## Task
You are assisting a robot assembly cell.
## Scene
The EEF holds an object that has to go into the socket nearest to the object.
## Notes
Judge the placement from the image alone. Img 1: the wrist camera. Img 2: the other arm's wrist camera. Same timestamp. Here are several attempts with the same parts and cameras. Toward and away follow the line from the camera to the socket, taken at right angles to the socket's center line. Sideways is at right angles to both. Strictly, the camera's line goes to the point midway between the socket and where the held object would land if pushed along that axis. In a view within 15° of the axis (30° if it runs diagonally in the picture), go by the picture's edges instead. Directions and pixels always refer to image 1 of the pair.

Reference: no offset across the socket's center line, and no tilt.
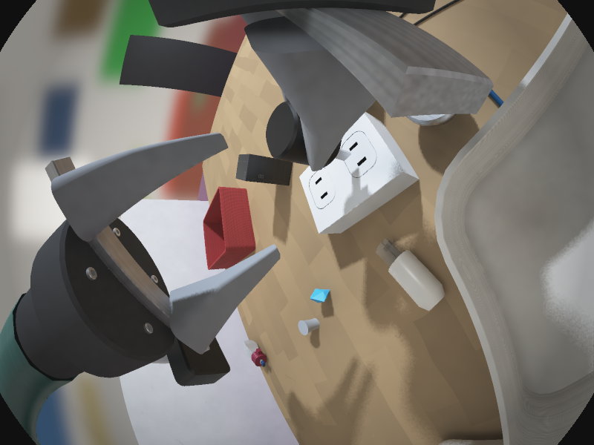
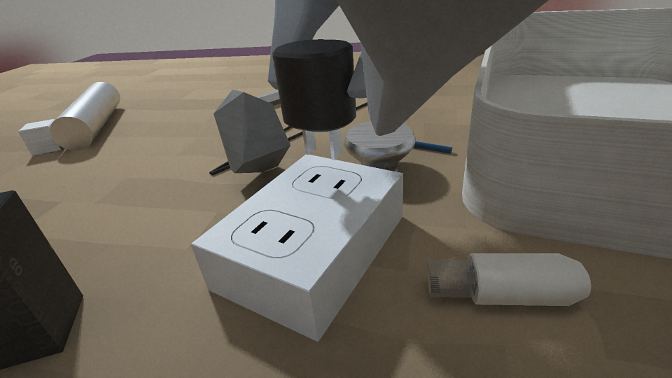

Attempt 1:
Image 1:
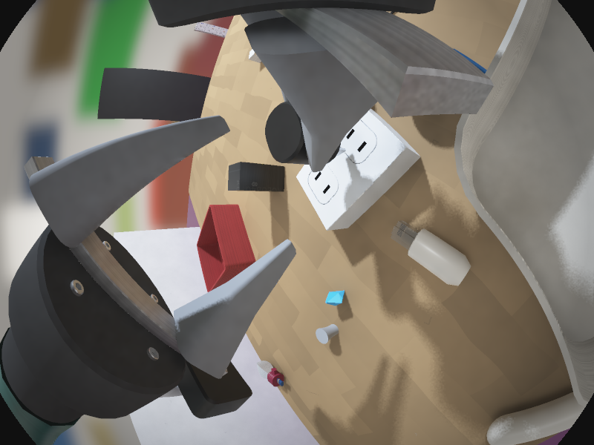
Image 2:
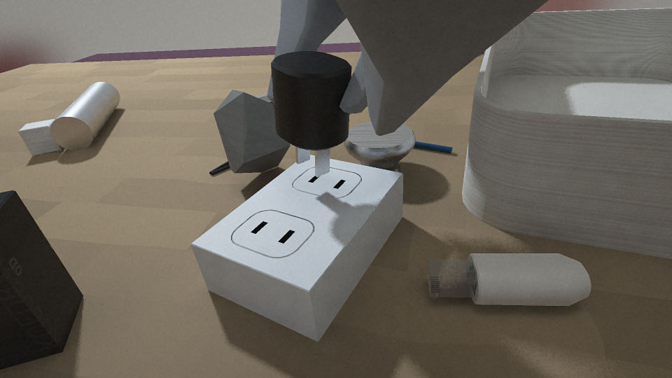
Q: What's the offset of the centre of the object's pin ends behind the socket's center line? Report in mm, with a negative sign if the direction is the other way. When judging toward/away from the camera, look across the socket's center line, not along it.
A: 4.3
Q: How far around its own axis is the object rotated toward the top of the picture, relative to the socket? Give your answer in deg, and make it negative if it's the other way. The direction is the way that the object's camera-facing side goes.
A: -19
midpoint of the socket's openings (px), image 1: (356, 140)
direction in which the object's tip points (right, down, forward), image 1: [0.72, -0.14, 0.68]

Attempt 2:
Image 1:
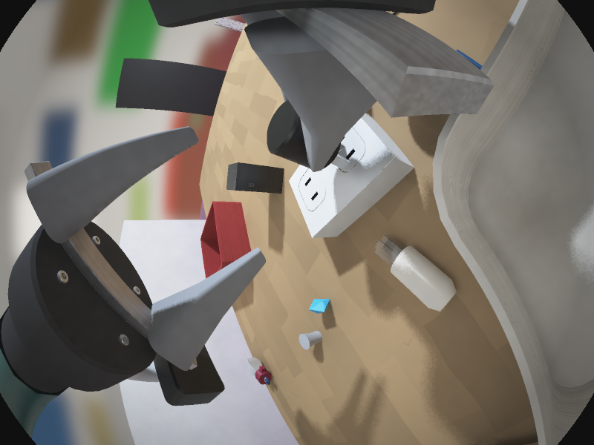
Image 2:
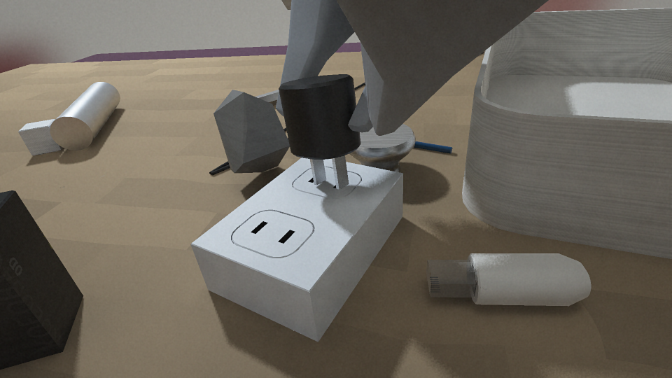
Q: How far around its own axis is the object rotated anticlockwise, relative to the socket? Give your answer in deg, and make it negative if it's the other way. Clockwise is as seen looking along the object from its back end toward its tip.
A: -10
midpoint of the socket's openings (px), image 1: (345, 147)
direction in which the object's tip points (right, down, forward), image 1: [0.79, 0.17, 0.59]

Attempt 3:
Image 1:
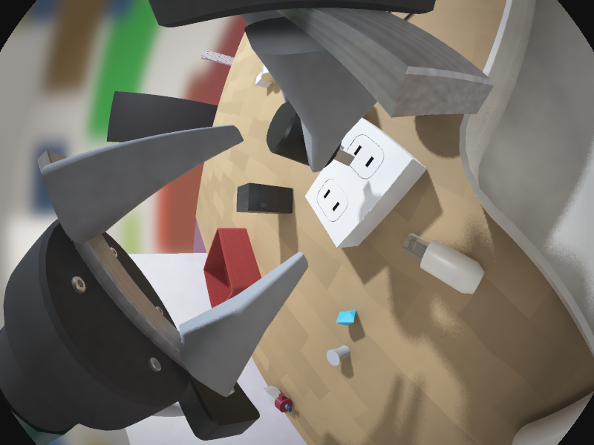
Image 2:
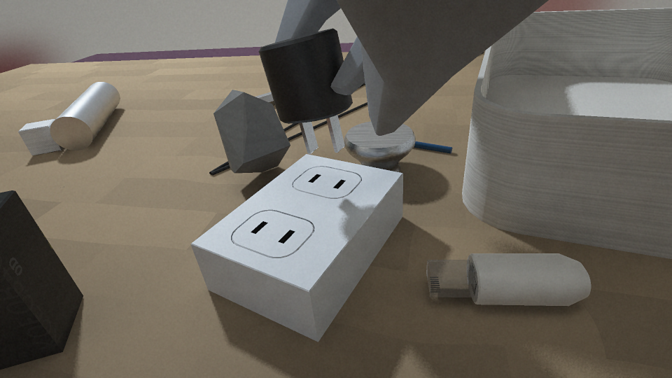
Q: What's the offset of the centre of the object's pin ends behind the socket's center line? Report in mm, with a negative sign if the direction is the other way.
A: -2.3
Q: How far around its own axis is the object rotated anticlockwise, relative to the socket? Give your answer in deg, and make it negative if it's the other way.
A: 4
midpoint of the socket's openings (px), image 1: (363, 156)
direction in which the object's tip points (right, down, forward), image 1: [0.84, 0.18, 0.51]

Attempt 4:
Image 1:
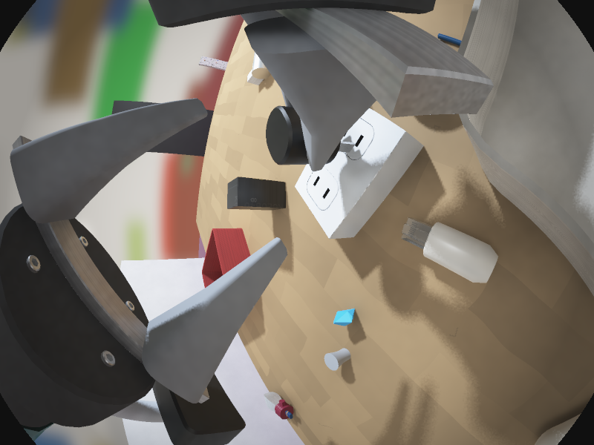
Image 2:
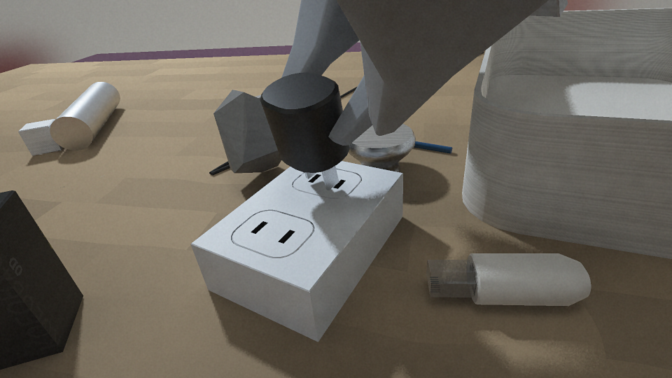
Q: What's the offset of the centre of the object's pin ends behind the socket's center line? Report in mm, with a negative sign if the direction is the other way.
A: 0.6
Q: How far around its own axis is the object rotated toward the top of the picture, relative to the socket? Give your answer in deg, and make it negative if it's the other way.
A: -16
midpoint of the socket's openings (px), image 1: (352, 135)
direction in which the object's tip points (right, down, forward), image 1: [0.87, -0.15, 0.46]

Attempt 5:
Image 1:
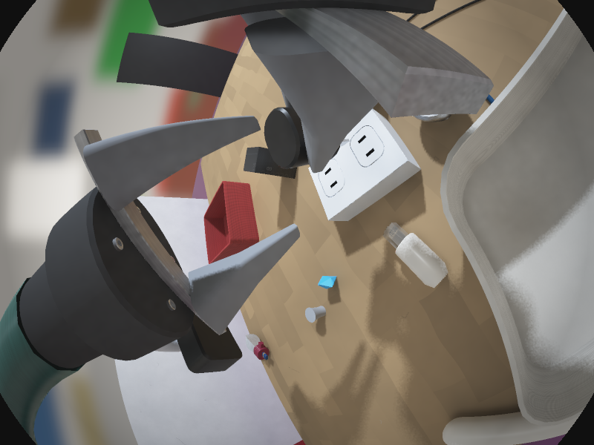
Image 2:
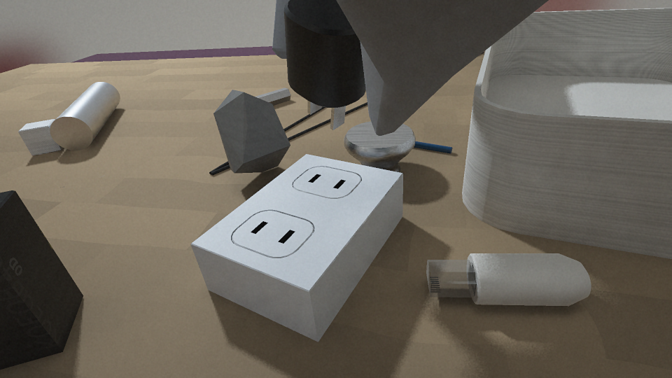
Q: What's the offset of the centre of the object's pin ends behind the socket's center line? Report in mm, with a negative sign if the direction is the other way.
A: -2.3
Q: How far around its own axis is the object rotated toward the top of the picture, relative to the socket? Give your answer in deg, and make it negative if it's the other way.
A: -14
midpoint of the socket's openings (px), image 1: (366, 145)
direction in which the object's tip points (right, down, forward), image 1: [0.78, -0.32, 0.53]
